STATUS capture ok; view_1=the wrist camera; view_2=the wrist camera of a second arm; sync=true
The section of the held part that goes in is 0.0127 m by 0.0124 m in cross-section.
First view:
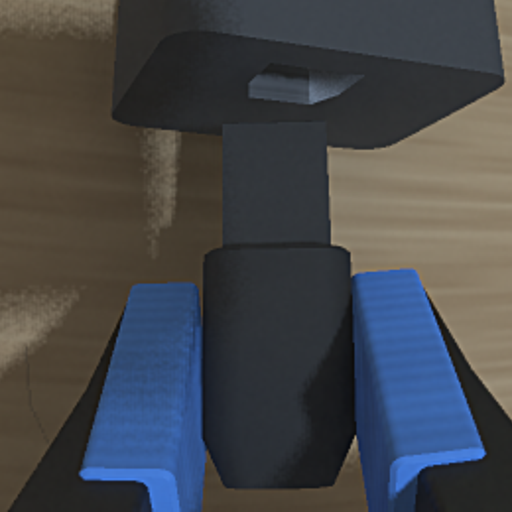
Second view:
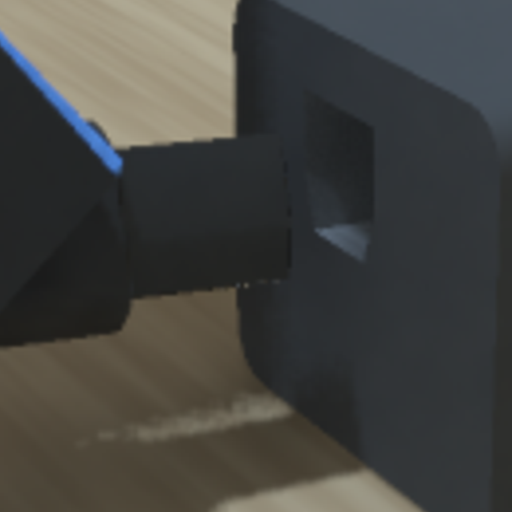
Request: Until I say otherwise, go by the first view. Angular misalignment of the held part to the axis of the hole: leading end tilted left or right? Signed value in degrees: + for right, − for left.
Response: -1
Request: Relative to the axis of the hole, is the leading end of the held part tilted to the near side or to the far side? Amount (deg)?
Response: Far side, 3°
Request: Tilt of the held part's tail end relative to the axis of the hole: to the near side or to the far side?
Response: Near side
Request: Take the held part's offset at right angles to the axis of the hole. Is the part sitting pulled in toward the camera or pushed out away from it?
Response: Pushed out away from the camera, 1.6 mm.
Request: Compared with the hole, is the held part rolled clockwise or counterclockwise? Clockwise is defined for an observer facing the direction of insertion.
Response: Counterclockwise
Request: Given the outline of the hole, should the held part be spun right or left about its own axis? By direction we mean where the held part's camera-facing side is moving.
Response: Right
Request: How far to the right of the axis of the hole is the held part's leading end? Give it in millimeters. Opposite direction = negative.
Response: -3.3
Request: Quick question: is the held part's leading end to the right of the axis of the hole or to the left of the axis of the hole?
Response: Left
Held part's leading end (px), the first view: [274, 137]
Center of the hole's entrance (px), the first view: [298, 86]
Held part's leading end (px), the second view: [260, 211]
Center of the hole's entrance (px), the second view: [338, 177]
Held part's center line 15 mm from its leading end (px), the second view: [101, 229]
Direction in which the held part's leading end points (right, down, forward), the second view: [0.88, -0.15, 0.44]
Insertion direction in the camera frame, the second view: [0.88, -0.20, 0.43]
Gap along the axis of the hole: 6.5 mm
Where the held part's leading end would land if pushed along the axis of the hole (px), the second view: [326, 200]
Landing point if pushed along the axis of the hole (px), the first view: [274, 90]
